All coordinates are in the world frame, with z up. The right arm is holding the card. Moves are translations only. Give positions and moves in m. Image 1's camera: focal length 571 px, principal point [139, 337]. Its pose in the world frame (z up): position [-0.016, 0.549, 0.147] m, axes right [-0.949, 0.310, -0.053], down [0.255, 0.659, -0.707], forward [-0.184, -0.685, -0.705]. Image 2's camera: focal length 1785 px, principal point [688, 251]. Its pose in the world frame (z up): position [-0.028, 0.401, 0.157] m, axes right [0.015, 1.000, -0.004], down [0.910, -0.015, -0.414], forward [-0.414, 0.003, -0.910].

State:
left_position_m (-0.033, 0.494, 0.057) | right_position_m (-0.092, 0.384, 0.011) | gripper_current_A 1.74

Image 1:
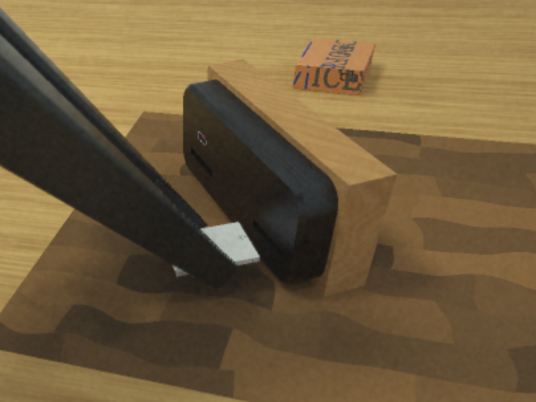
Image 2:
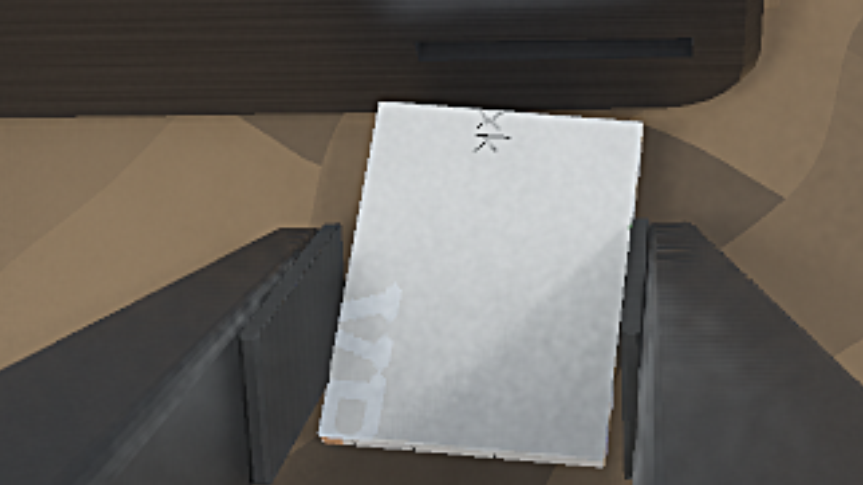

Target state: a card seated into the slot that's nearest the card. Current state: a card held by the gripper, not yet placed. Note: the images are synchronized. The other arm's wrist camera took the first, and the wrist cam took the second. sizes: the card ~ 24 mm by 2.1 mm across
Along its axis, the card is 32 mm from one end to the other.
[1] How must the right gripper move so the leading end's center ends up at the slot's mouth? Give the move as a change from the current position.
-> (-0.006, 0.004, 0.001)

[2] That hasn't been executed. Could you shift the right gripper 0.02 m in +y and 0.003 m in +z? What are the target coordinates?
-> (-0.092, 0.404, 0.014)
